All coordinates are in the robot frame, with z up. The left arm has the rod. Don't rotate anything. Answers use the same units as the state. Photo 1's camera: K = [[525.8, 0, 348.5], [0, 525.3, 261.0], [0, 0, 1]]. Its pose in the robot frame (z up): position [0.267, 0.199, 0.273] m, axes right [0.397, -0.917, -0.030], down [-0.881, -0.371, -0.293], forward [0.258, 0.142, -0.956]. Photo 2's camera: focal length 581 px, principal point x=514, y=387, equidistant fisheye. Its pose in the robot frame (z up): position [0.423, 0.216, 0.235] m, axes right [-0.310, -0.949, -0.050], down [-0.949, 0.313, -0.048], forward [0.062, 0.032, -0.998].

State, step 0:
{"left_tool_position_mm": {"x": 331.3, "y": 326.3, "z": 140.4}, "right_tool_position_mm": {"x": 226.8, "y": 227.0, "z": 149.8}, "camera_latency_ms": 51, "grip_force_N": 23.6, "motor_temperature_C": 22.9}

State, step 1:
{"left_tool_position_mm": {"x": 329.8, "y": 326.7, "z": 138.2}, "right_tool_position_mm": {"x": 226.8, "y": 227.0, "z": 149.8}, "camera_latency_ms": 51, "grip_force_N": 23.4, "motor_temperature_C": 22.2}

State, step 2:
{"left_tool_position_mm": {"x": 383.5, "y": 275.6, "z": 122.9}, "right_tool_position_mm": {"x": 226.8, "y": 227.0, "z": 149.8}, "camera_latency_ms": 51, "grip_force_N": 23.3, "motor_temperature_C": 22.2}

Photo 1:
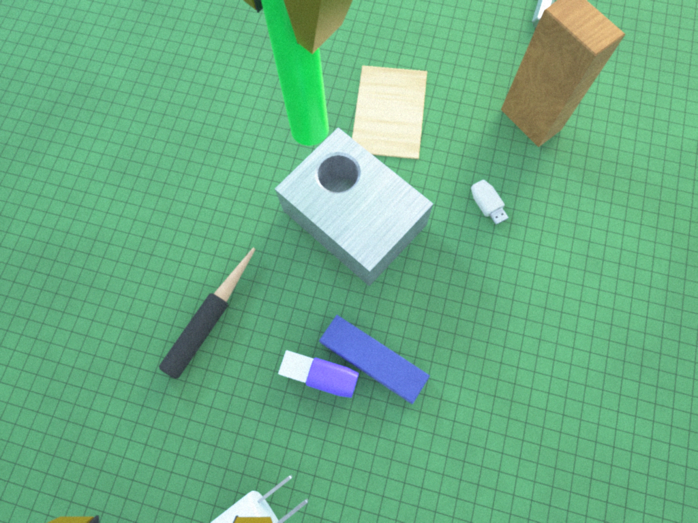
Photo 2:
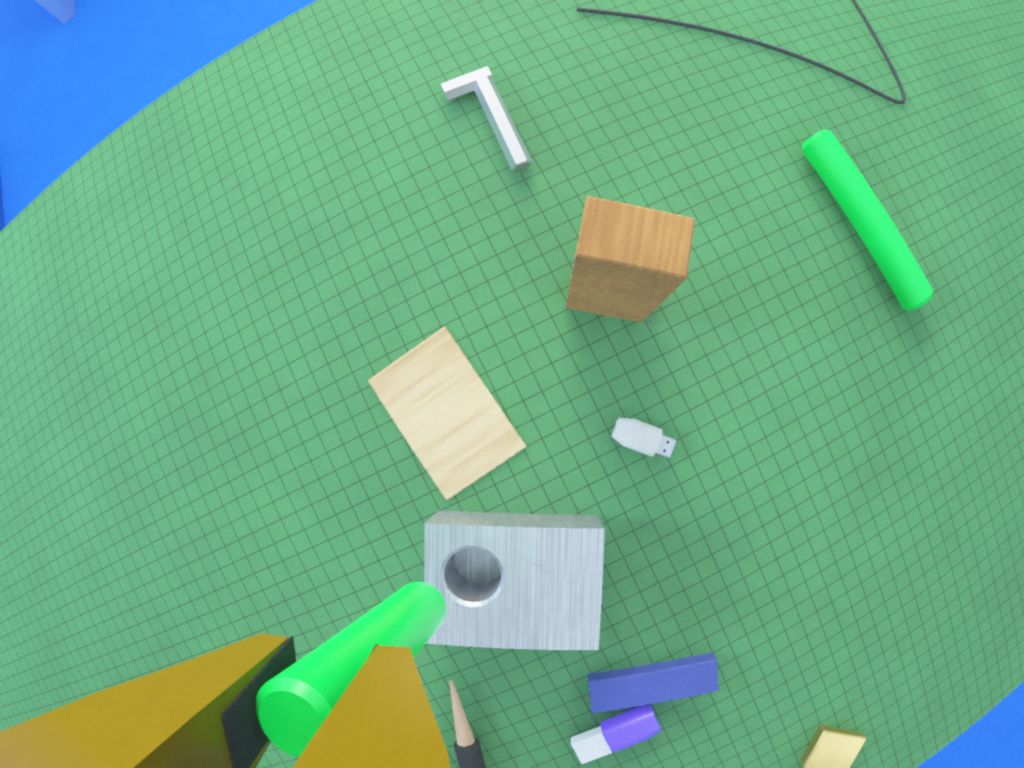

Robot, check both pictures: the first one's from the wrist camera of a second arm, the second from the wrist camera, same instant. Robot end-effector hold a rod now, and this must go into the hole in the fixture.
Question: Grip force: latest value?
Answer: 23.3 N
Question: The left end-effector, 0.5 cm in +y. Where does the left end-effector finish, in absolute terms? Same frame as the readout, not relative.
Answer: {"x": 383.5, "y": 280.6, "z": 122.9}
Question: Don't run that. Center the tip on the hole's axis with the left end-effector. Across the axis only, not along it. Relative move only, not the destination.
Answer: {"x": -1.4, "y": -13.0, "z": 0.0}
